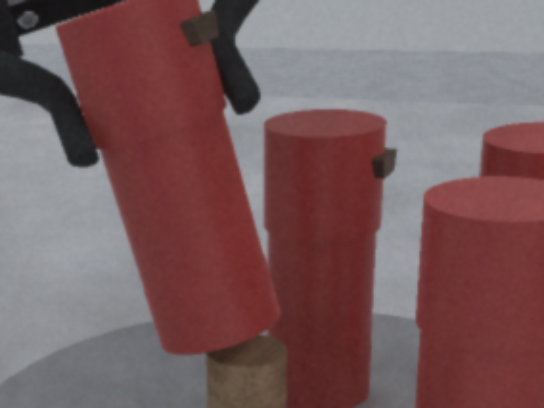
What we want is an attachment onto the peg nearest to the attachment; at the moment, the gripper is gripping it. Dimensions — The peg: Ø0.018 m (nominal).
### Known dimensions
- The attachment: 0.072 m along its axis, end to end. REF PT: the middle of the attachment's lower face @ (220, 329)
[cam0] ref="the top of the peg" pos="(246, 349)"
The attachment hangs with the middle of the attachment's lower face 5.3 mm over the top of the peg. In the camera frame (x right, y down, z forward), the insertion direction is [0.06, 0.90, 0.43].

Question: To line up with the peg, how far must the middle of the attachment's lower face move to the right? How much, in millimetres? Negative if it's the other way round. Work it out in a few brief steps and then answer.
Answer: Leading end at (220, 329), peg at (246, 349)
Gap along the axis ≈ 5.3 mm
Pushed straight on, it lands at (220, 351)
Its miss has a component of 25.4 px to the left
Scale that way ≈ 4.5 px/mm
Offset = 25.4 / 4.5 = 5.6 mm
Answer: 5.6
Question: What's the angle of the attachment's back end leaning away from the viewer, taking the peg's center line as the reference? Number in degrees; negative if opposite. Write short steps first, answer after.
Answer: If it were straight, the attachment would be seen about 67° from end-on
It's seen about 72° from end-on
Its back end leans 72 - 67 = 5° away from the viewer, so its leading end points toward the viewer
Answer: 5
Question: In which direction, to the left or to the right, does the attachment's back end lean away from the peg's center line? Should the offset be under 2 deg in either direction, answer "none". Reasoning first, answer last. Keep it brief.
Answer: Leading end at (220, 329)
50 mm back along its center line: (154, 109)
If it were straight, that would be at (217, 102)
The difference has a component of 63.3 px to the left
At about 4.89 px/mm, that's 63.3 / 4.89 = 12.9 mm
Its back end leans asin(12.9 / 50) = 15° that way, so its leading end points to the right
Answer: left
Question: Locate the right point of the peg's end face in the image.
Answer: (286, 349)
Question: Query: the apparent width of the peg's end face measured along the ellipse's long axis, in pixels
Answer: 81
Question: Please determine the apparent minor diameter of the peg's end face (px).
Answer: 33
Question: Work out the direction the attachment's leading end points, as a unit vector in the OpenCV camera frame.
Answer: [0.30, 0.90, 0.32]
